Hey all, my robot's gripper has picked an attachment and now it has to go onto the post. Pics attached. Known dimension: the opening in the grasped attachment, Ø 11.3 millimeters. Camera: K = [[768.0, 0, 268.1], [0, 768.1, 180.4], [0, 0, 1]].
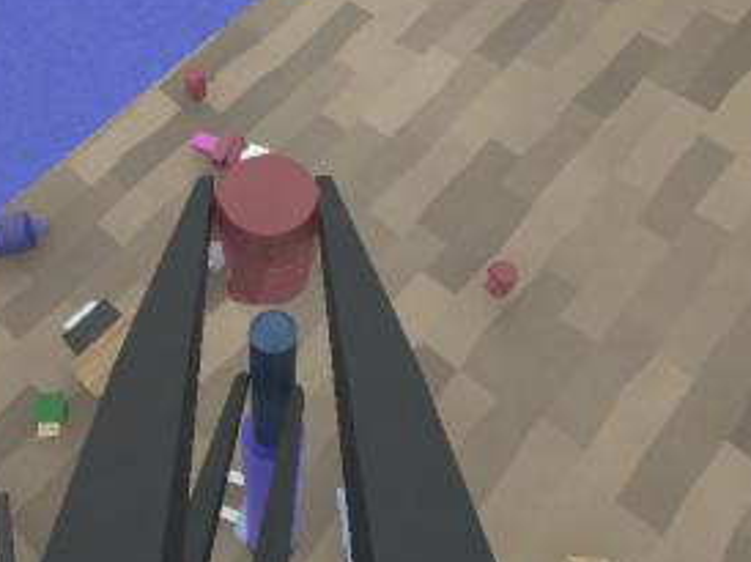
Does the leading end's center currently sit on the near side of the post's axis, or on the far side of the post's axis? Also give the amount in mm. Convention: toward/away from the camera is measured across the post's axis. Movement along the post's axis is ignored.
Far side, 4 mm
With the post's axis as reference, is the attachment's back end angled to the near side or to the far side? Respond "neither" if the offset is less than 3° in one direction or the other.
Near side
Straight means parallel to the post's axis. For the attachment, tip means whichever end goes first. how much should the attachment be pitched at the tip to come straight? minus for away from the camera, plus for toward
+9°
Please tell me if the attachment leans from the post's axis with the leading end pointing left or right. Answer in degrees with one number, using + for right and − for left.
0
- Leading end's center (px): [269, 268]
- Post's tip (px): [273, 325]
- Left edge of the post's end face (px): [257, 325]
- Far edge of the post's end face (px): [273, 312]
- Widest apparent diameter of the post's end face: 31 px
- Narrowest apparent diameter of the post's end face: 27 px
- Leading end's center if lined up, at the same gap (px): [273, 285]
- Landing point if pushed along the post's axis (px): [269, 308]
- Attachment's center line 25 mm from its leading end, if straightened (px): [269, 184]
